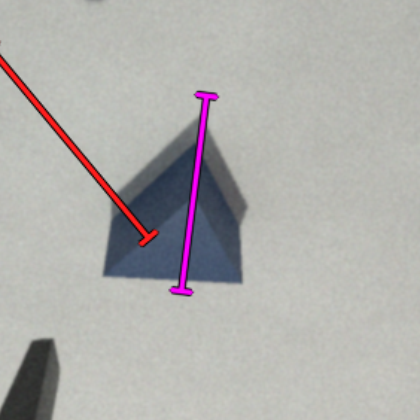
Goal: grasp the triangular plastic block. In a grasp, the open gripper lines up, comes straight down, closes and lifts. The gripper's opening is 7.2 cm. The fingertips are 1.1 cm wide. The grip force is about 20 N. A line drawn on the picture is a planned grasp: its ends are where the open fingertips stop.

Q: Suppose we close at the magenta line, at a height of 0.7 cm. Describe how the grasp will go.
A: It's held firmly, and lifts cleanly.
